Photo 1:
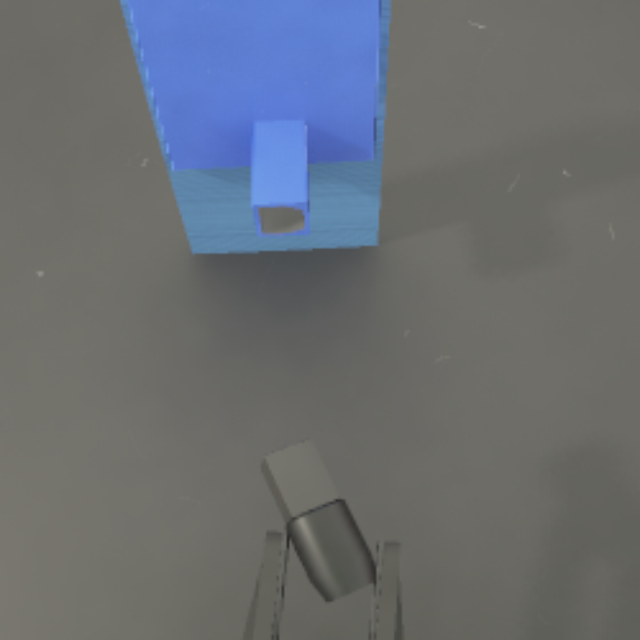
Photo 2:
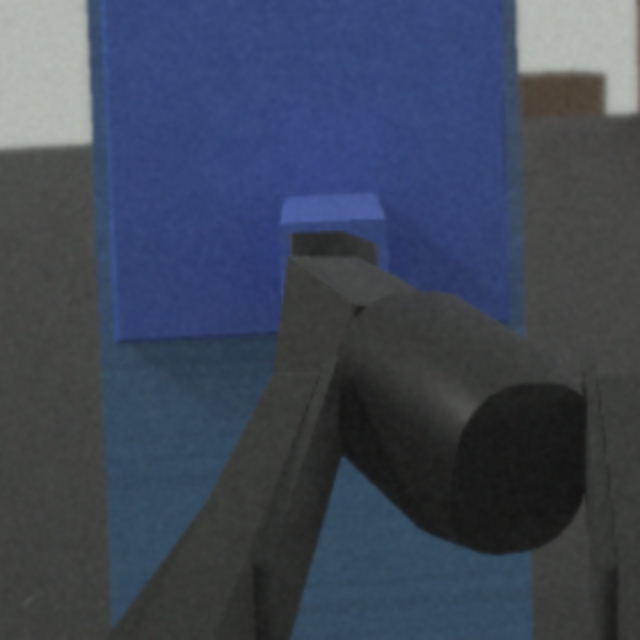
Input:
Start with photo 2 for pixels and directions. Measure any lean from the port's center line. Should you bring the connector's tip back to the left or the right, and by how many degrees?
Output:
The right, 22°
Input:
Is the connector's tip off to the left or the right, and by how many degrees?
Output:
The left, 22°
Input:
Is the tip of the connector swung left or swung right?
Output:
It's swung left.
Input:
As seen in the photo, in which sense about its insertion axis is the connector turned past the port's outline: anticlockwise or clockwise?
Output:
clockwise
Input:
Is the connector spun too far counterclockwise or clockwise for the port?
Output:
Clockwise
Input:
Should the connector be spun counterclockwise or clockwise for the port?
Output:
Counterclockwise
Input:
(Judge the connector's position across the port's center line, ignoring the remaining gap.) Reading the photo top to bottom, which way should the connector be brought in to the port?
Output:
Toward the bottom
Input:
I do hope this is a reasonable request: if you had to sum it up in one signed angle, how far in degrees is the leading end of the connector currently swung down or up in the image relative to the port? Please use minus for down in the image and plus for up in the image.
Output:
+6°
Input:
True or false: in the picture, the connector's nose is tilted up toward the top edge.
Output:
True
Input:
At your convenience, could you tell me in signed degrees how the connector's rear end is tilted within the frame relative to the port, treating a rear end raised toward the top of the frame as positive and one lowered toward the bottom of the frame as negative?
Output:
-6°
